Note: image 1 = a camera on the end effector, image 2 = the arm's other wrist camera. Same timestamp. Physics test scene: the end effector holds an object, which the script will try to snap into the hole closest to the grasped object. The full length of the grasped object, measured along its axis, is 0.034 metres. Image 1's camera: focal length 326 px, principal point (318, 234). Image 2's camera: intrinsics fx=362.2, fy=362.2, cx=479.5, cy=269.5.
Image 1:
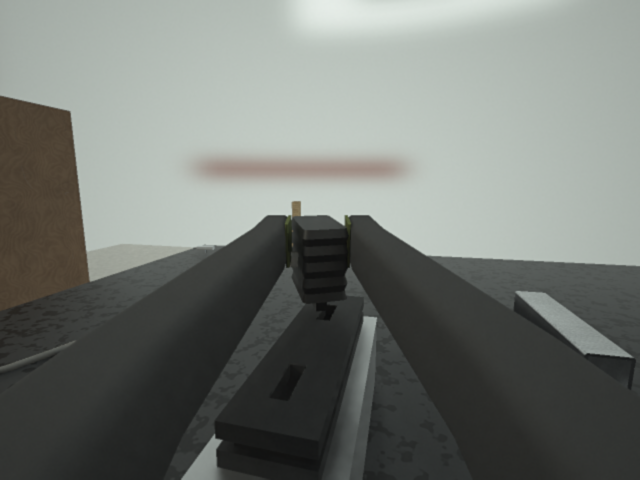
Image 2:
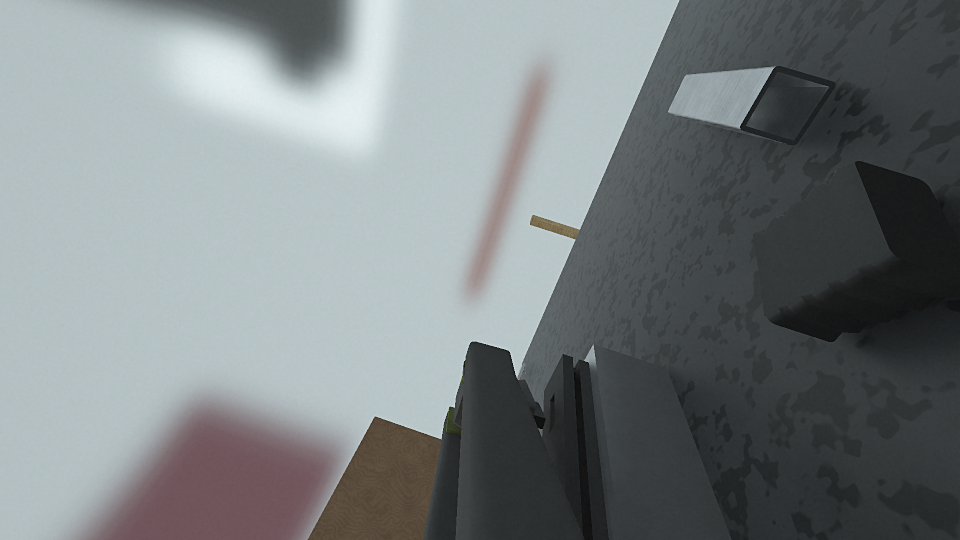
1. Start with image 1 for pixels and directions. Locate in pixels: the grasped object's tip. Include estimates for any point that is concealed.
(316, 303)
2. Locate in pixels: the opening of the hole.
(327, 312)
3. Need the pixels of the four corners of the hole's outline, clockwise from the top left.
(325, 304), (336, 305), (329, 320), (316, 319)
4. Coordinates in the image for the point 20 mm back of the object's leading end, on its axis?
(317, 256)
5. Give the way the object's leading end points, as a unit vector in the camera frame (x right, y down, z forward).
[-0.01, 0.97, 0.24]
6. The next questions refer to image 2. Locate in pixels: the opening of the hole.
(551, 412)
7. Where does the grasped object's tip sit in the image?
(540, 415)
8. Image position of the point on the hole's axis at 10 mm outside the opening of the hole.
(528, 403)
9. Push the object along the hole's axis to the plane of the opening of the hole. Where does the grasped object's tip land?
(548, 417)
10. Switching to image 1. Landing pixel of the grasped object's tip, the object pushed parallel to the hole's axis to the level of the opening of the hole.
(316, 310)
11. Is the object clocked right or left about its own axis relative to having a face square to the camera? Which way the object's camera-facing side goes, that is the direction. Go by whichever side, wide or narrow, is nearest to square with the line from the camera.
right
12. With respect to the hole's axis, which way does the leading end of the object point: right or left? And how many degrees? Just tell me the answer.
0.3° left
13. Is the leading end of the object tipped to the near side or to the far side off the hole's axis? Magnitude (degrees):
4.8° to the far side
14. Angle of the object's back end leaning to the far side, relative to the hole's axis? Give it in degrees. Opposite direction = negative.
-4.8
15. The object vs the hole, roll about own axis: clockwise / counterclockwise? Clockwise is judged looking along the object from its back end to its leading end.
counterclockwise
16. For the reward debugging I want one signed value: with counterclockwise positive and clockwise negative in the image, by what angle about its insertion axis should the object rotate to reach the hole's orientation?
-27.6°
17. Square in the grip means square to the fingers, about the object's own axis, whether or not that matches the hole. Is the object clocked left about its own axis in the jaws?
no
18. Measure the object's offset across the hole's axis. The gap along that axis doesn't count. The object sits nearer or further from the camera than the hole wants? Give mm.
Further, 1.7 mm.
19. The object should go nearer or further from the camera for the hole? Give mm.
Nearer, 1.7 mm.
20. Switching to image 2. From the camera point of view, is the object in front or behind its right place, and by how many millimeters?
Behind, 3.8 mm
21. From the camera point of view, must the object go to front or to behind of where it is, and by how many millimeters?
To front, 3.8 mm
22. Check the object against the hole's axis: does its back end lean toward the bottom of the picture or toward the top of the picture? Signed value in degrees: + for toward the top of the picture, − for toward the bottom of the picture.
-2.4
